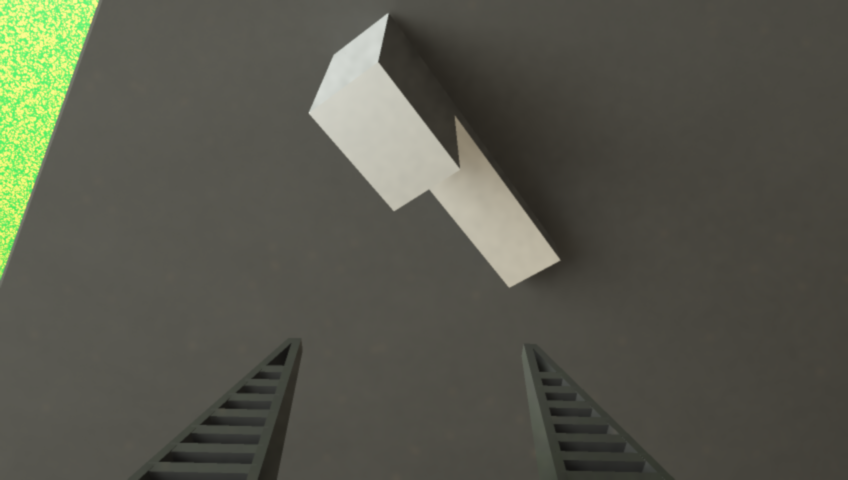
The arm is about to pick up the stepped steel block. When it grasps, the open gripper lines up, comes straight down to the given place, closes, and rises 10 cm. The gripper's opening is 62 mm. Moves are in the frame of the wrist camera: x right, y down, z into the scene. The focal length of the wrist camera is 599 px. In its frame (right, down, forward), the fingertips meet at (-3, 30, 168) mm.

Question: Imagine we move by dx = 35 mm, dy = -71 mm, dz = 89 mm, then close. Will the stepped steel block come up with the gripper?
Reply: No

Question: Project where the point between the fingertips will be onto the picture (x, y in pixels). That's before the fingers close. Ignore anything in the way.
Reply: (498, 144)

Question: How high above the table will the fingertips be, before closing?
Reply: 35 mm

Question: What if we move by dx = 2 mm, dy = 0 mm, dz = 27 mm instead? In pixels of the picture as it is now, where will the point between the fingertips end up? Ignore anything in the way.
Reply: (421, 332)

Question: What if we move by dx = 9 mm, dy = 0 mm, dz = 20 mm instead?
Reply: (441, 335)

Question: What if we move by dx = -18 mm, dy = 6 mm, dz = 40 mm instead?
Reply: (363, 342)

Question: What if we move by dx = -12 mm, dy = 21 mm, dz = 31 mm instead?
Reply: (377, 392)

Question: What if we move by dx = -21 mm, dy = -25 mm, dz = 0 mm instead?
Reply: (336, 256)
